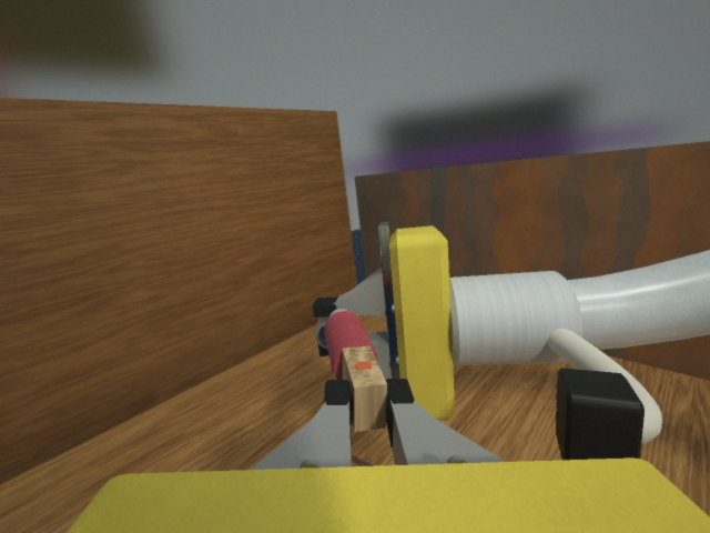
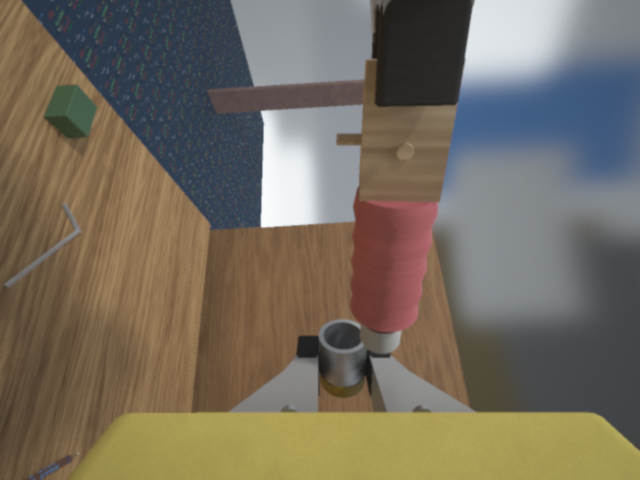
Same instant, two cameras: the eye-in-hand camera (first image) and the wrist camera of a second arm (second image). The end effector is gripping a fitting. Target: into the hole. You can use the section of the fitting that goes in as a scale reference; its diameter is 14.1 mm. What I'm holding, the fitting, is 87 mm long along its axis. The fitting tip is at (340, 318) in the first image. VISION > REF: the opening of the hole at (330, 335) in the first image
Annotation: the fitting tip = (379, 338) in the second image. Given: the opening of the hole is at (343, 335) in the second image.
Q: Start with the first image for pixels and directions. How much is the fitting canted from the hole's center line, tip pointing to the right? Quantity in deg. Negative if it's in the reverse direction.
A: -8
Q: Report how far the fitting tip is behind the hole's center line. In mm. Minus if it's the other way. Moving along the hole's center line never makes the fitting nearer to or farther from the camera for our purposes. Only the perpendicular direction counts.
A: -13.7
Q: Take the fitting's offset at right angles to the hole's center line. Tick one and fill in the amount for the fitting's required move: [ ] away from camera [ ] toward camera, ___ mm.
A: Away from camera, 13.7 mm
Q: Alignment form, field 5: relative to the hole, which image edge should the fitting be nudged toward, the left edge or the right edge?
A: Left edge
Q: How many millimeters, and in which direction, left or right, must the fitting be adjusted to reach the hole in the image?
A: 5.7 mm, left
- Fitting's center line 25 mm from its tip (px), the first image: (346, 336)
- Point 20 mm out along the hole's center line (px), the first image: (329, 350)
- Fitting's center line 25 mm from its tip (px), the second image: (385, 285)
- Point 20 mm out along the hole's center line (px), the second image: (343, 292)
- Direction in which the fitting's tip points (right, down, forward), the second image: [0.03, 0.85, 0.53]
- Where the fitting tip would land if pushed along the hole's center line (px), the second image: (378, 349)
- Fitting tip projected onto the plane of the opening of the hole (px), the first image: (340, 315)
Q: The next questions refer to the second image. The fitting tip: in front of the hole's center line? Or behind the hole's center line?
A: In front
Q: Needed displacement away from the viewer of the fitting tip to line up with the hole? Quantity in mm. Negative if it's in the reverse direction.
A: 5.8
